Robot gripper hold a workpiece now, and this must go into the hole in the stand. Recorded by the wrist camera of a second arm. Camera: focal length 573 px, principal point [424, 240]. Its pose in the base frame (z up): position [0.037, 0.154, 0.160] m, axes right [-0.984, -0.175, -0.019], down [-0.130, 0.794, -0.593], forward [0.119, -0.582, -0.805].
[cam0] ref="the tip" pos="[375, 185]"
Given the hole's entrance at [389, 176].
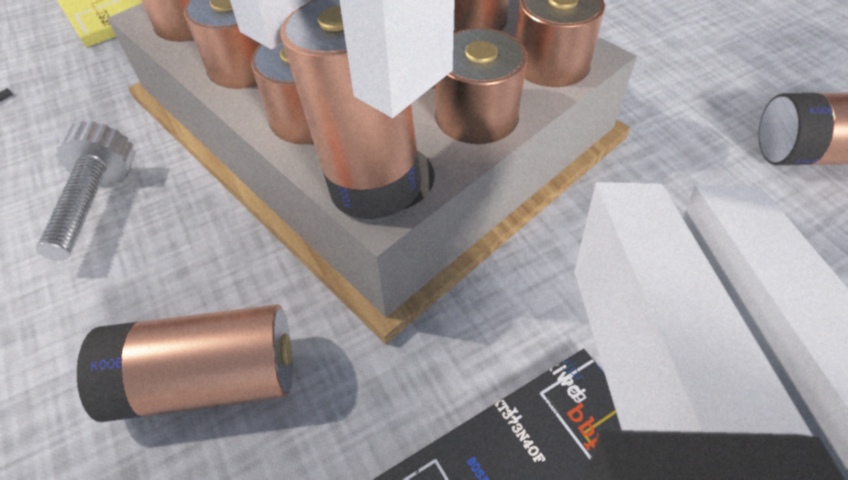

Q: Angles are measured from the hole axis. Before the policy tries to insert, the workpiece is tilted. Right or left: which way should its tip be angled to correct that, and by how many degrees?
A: Left, 3.6 degrees
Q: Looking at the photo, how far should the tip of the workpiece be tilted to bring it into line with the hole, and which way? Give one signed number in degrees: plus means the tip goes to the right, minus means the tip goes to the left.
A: -3.6°
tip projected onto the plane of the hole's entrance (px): [375, 188]
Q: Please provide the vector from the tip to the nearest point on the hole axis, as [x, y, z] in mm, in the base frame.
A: [-2.7, -5.1, 0.0]
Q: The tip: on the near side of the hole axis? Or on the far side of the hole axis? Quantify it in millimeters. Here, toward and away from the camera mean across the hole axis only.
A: near side, 4.1 mm
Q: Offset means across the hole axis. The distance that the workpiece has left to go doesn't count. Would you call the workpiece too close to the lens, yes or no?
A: Yes
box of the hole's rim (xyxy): [343, 144, 434, 211]
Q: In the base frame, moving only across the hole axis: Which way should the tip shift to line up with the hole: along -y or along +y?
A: -y
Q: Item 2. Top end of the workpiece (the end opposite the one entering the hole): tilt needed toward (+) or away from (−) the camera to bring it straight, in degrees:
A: 3.9°
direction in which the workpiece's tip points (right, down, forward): [0.09, 0.64, 0.77]
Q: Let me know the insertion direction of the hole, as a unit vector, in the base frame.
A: [0.00, 0.00, -1.00]
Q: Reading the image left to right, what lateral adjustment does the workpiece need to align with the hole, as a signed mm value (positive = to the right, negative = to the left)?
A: +4.1 mm
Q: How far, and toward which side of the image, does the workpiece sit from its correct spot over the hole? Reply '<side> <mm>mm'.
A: left 4.1mm
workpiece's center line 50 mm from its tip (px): [339, 20]
